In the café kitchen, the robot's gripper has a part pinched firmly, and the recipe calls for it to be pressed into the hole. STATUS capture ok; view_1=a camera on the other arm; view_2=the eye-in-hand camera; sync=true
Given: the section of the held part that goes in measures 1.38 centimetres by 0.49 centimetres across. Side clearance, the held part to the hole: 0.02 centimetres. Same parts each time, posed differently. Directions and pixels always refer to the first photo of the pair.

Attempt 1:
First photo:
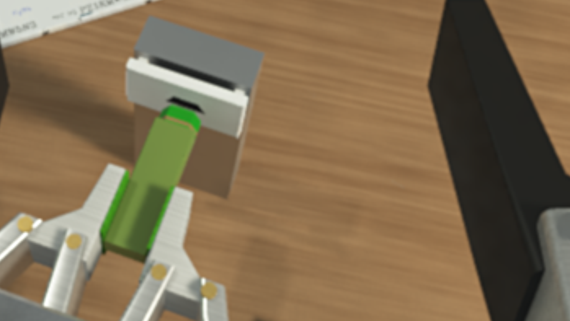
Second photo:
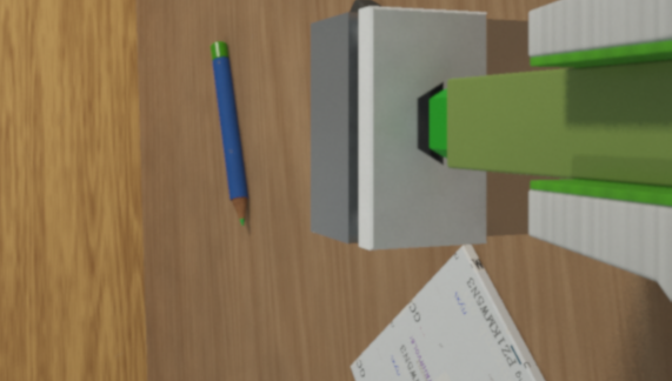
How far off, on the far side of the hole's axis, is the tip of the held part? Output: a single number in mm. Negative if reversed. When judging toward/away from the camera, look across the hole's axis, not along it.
0

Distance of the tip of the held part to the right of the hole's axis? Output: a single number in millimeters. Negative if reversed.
0

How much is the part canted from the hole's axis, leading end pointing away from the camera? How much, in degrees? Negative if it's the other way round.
0
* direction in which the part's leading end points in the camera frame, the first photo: [0.32, -0.78, 0.53]
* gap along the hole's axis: 3 mm

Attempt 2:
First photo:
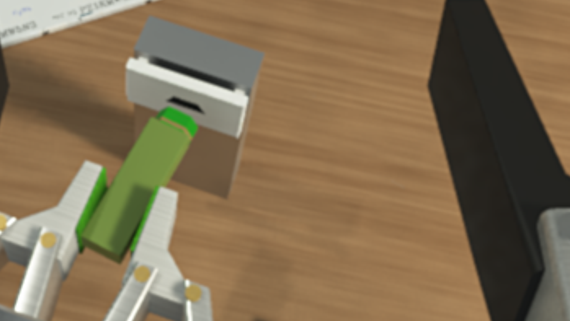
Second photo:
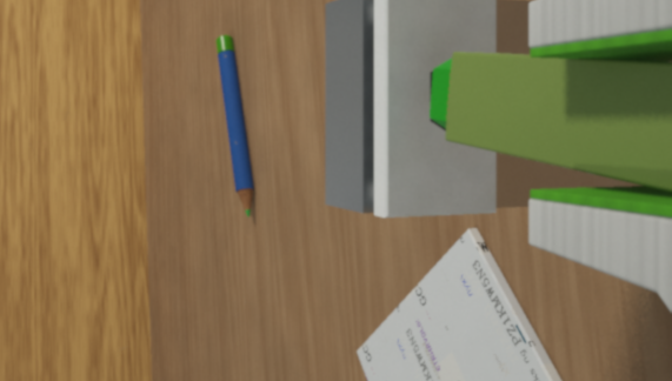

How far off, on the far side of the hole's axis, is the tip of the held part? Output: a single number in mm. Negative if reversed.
-5
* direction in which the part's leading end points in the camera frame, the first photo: [0.44, -0.73, 0.52]
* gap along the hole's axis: 7 mm
